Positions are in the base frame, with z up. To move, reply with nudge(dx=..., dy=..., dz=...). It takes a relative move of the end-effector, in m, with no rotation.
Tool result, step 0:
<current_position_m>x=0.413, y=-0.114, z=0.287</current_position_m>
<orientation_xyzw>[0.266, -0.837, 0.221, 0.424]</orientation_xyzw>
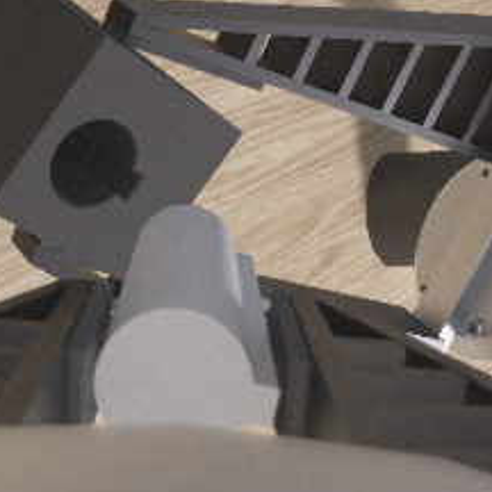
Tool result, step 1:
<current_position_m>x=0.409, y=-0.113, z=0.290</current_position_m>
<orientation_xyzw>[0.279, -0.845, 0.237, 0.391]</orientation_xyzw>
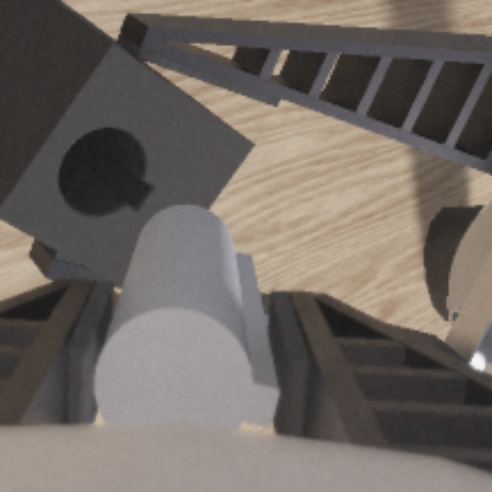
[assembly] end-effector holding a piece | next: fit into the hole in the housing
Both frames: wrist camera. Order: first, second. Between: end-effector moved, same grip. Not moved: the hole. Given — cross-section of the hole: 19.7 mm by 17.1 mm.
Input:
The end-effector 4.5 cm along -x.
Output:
nudge(dx=-0.045, dy=0.000, dz=0.000)

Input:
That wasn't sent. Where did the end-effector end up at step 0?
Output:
x=0.413, y=-0.114, z=0.287
